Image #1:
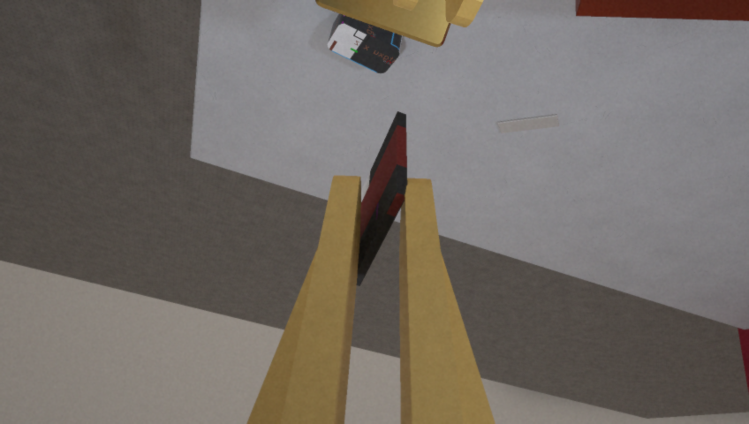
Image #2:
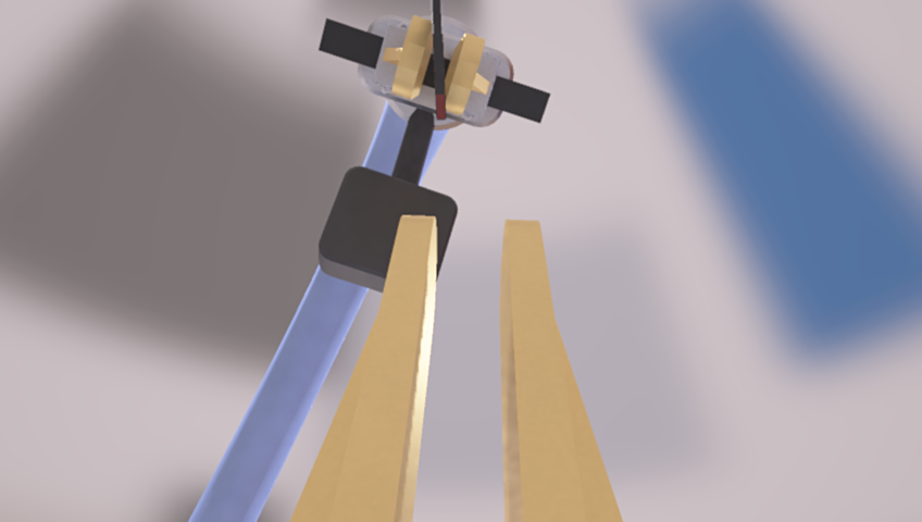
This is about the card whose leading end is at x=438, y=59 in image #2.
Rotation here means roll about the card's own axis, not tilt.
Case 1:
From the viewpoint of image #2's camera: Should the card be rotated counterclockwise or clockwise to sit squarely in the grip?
clockwise

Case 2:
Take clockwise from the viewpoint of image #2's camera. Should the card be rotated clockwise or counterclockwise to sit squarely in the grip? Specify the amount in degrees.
clockwise, 19.9°

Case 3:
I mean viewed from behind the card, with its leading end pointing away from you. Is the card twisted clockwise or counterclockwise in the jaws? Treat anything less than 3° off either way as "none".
clockwise

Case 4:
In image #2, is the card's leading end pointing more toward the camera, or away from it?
toward

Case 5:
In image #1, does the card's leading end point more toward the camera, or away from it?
away

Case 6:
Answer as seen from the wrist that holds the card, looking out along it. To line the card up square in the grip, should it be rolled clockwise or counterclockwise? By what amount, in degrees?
counterclockwise, 19.9°
